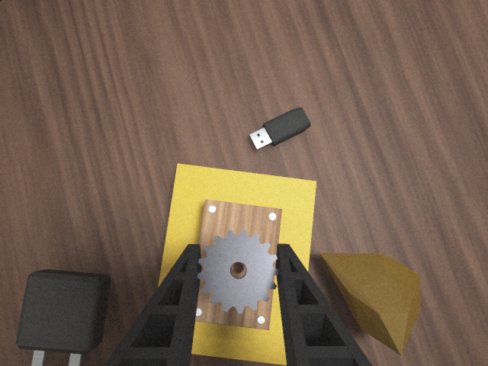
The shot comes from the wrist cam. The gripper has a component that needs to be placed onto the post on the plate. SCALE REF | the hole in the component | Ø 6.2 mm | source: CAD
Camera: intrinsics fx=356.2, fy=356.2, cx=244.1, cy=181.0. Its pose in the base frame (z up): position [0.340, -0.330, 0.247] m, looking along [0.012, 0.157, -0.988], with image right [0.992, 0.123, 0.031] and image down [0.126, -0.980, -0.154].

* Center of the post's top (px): (238, 266)
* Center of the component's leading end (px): (238, 270)
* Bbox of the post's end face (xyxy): [232, 261, 243, 272]
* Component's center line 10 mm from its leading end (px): (238, 270)
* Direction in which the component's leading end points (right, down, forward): [-0.02, 0.23, 0.97]
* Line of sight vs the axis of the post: 5°
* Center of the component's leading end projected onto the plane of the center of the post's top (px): (237, 267)
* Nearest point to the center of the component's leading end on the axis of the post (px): (238, 269)
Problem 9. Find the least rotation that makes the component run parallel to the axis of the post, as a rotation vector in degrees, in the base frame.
[4, 1, 0]
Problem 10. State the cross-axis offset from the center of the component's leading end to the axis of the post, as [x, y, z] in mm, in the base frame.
[0.0, 0.2, 0.0]
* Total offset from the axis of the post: 0.2 mm
